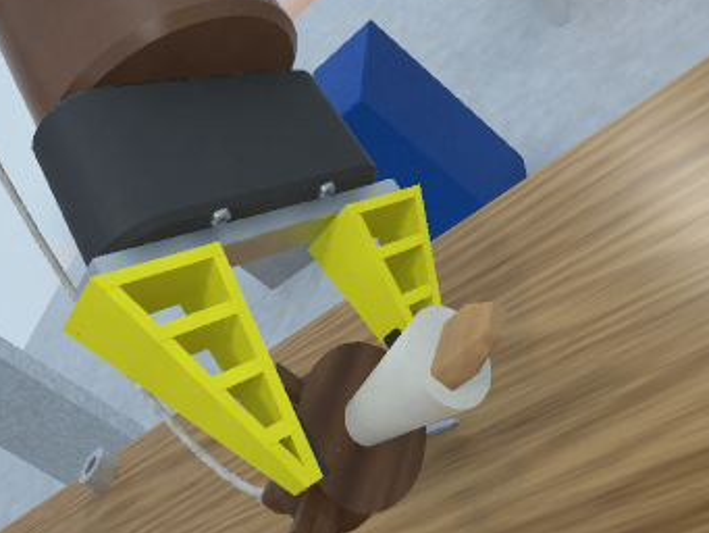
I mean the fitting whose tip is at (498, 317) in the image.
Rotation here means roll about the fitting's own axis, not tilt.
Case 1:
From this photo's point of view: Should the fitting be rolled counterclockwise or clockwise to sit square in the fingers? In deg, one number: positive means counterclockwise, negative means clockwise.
-31
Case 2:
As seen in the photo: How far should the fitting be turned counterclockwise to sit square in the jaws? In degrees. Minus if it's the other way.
-31
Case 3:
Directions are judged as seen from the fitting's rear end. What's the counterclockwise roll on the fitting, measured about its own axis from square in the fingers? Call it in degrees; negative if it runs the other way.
-31
